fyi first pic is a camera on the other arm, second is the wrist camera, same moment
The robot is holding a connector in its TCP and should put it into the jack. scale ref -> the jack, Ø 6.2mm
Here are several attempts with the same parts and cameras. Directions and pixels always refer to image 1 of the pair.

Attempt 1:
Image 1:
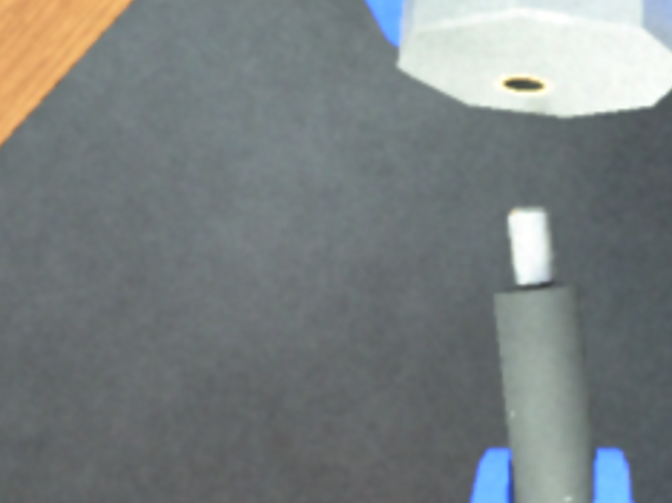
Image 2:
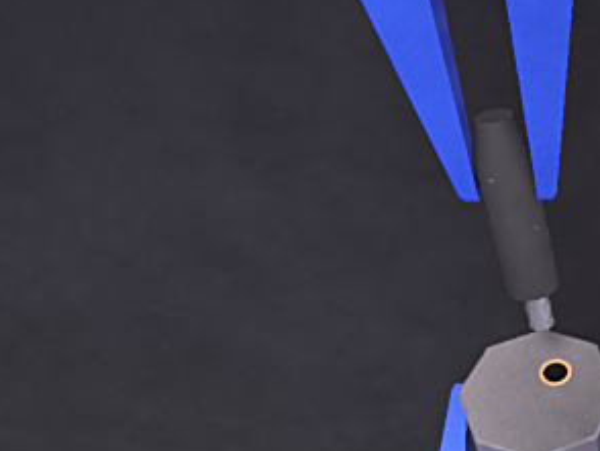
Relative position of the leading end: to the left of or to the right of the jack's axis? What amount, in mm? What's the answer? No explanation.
right, 1.2 mm
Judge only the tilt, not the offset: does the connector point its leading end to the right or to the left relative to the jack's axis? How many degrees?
left, 8 degrees
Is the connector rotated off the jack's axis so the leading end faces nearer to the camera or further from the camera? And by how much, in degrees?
nearer, 13 degrees

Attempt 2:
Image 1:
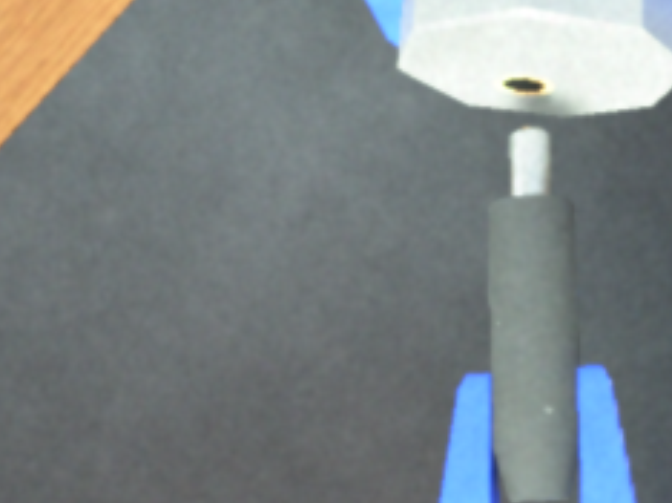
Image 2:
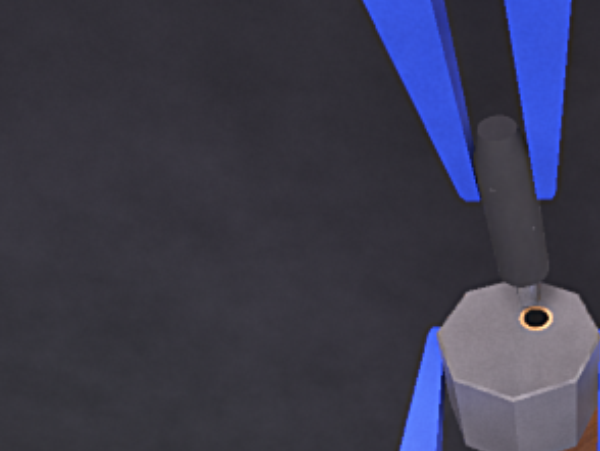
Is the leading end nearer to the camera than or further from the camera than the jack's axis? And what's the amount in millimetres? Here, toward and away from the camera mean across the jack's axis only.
nearer, 0.4 mm
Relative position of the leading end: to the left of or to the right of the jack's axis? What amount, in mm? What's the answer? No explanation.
right, 1.1 mm
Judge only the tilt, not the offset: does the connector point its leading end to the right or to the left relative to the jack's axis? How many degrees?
left, 3 degrees
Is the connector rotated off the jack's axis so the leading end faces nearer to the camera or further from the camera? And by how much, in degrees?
further, 4 degrees

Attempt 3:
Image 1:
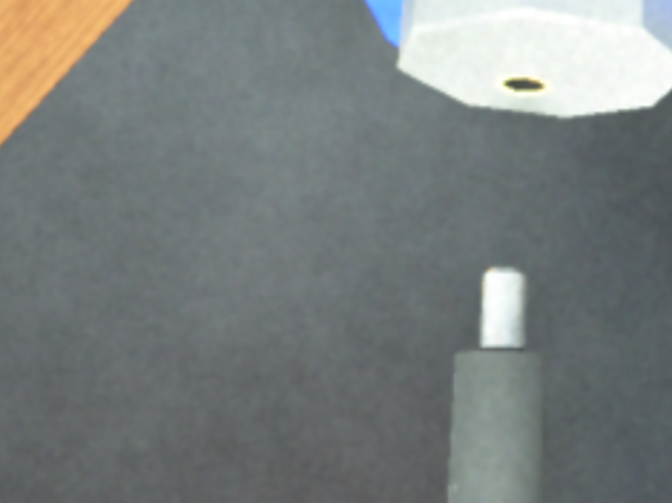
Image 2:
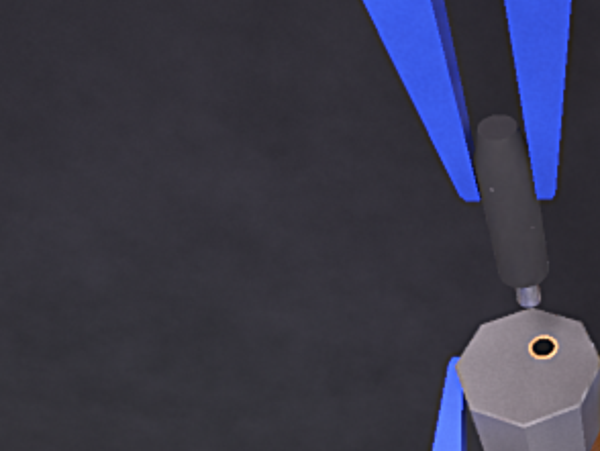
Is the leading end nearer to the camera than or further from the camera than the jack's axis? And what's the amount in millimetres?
nearer, 6.7 mm
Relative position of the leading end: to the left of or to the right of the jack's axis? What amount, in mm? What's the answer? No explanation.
left, 1.4 mm
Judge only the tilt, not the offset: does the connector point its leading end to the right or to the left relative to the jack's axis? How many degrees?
0 degrees
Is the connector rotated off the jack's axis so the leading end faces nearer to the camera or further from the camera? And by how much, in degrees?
0 degrees

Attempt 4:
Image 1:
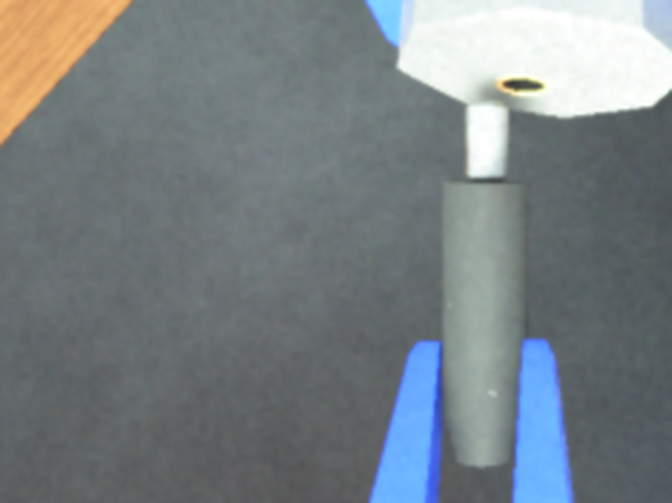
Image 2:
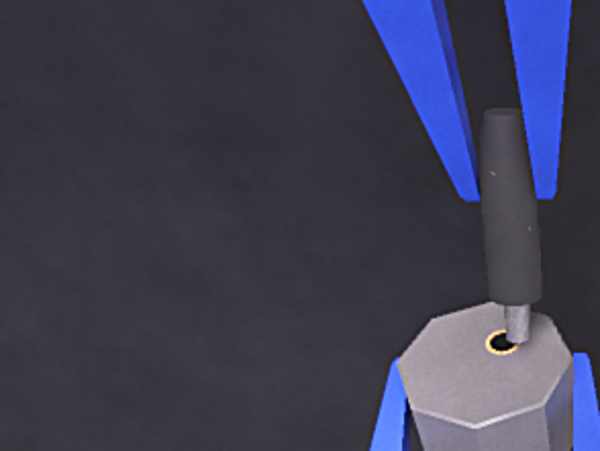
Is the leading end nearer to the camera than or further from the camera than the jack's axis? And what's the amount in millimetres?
nearer, 2.2 mm
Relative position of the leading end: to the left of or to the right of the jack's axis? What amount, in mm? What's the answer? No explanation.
left, 4.7 mm
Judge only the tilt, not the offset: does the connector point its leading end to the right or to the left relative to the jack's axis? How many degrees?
left, 2 degrees
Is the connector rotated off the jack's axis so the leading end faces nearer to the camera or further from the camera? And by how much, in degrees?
nearer, 17 degrees

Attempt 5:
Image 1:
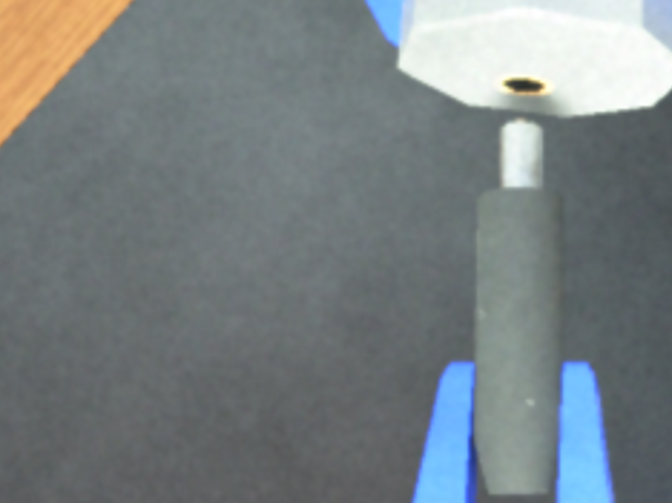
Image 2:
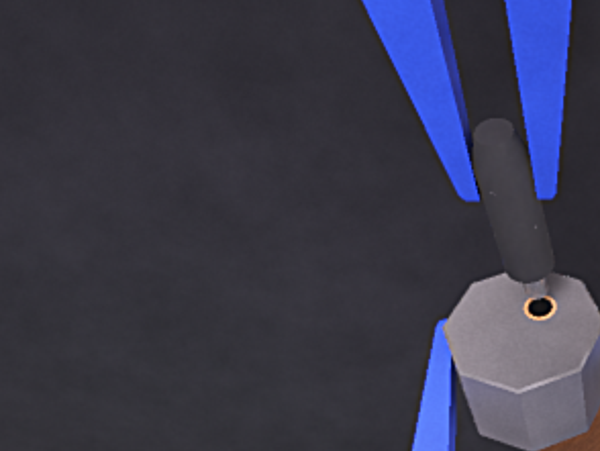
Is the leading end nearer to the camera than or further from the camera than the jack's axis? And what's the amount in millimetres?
nearer, 0.2 mm
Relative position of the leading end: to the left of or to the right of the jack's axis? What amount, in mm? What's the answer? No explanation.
0.0 mm
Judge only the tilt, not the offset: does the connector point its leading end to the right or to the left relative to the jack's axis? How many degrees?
left, 2 degrees
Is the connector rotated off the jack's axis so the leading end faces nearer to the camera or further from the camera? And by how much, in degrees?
further, 5 degrees
